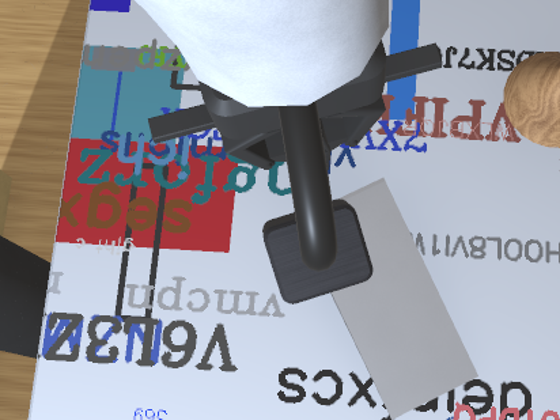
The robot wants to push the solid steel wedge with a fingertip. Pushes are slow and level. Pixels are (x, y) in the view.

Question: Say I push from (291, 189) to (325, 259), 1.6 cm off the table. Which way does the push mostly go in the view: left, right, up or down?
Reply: down

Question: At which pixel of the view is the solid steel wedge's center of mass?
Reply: (375, 274)

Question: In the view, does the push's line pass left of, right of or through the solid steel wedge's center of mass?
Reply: Left of it

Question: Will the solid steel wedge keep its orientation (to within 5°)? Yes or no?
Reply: No
